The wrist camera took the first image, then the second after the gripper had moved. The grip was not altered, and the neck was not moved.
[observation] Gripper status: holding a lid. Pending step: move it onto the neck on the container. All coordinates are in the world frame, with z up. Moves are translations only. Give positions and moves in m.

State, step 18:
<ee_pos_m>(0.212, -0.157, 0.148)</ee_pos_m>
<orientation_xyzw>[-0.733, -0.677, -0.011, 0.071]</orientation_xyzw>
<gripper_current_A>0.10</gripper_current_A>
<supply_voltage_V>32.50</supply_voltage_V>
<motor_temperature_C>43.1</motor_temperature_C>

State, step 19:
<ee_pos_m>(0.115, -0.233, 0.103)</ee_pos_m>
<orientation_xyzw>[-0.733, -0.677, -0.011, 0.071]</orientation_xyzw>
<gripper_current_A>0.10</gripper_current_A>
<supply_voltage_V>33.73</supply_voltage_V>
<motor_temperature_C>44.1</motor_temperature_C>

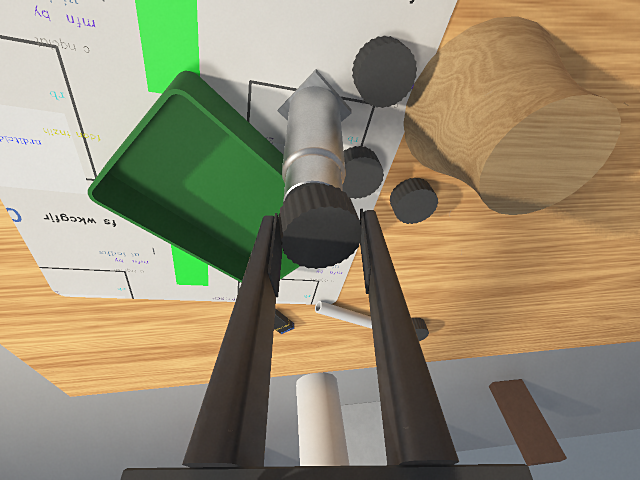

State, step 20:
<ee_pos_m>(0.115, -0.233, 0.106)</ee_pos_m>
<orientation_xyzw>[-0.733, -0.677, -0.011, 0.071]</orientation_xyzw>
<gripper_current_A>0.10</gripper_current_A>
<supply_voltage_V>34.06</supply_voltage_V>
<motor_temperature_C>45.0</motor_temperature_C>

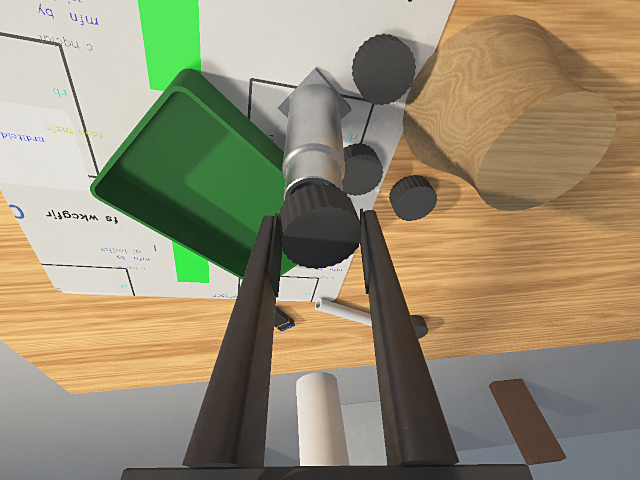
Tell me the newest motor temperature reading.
45.0 C
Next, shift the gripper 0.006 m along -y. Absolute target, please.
(0.115, -0.239, 0.106)
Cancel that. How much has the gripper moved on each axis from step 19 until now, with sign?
(0.000, 0.000, 0.003)
